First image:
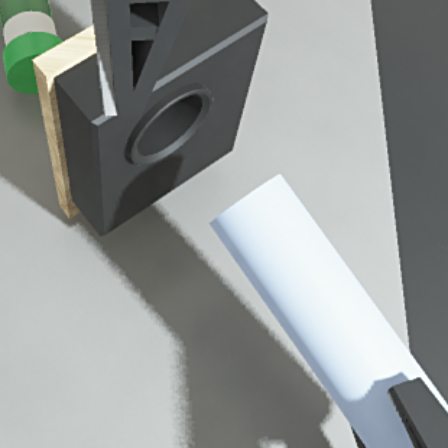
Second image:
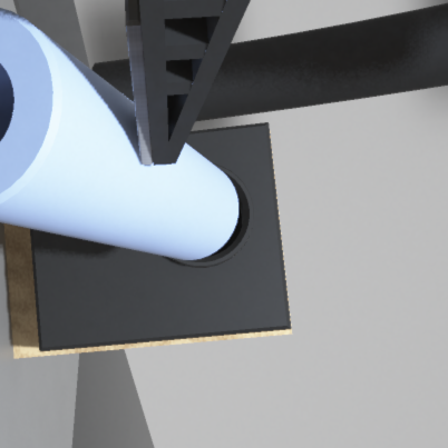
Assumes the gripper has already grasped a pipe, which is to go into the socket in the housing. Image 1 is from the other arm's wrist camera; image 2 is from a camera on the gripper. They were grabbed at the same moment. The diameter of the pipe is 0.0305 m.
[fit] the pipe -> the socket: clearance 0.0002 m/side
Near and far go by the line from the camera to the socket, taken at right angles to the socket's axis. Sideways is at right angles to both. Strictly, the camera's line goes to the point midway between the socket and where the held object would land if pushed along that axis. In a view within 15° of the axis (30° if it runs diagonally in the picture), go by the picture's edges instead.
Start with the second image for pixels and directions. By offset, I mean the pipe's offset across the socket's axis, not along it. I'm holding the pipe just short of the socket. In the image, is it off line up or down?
down

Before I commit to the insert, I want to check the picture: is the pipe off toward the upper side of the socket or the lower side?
It's off toward the lower side in the picture.

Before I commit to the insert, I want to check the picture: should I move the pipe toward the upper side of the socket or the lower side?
Move it toward the upper side in the picture.

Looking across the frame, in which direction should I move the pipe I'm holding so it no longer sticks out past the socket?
To the right.

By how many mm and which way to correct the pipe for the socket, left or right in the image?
2.7 mm right

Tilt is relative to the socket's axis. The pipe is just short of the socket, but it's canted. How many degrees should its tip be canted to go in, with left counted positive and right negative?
+14.5°

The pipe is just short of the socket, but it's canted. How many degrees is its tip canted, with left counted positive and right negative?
-14.5°
